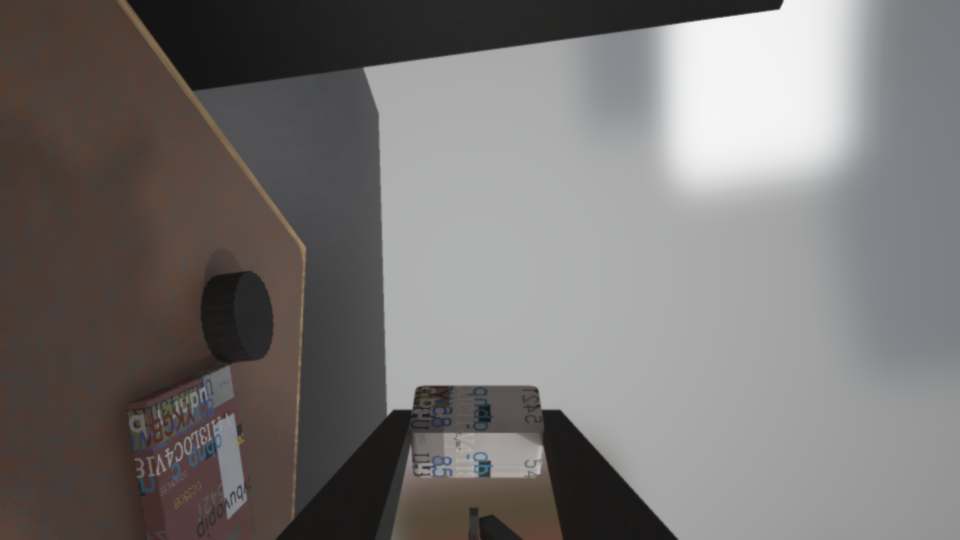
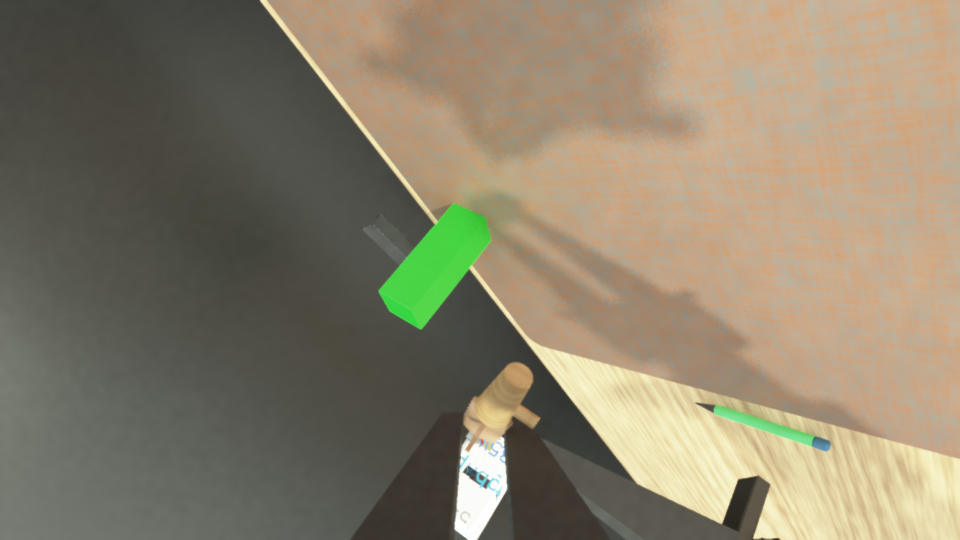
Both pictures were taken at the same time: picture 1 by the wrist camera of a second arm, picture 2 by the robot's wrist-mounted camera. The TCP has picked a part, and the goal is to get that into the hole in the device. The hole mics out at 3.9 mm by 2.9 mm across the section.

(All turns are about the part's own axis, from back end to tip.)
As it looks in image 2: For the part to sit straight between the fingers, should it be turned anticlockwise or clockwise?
anticlockwise

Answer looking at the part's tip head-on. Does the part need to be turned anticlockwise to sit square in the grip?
no

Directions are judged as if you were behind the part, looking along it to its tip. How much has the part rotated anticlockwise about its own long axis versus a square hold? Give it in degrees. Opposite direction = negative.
-31

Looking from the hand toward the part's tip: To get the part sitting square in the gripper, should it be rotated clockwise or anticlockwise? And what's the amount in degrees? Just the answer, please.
31° anticlockwise
